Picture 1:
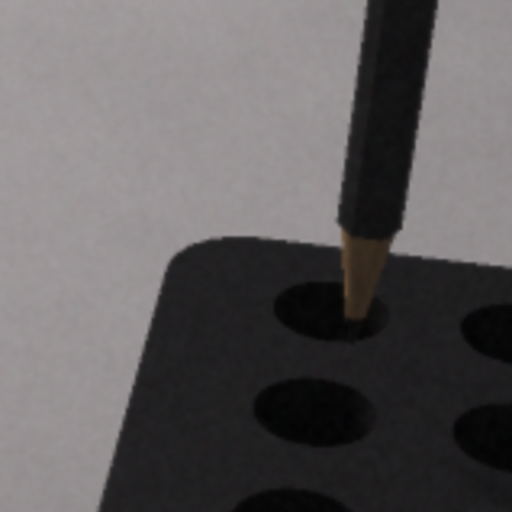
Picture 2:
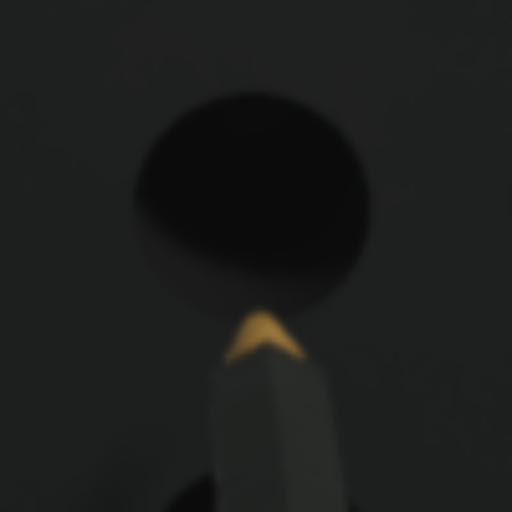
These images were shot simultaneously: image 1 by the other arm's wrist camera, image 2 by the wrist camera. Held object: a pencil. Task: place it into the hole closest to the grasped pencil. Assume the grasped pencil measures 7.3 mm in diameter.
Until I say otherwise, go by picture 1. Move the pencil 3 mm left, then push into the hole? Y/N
Yes. It's already straight, so go ahead.
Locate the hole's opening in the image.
(314, 411)
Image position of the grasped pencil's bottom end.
(351, 342)
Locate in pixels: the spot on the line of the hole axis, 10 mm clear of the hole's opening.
(325, 339)
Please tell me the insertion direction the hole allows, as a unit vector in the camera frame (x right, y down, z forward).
[-0.02, 0.76, 0.65]
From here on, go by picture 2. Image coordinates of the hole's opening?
(252, 209)
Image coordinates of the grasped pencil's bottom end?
(257, 311)
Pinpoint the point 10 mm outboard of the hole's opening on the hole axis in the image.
(258, 260)
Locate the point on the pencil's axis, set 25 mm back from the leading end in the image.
(276, 468)
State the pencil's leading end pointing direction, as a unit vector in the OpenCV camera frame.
[0.00, -0.10, 0.99]
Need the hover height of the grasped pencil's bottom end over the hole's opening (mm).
10 mm
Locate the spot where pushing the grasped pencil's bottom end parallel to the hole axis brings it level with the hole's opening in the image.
(250, 257)
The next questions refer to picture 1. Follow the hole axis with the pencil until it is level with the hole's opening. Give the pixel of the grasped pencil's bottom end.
(340, 415)
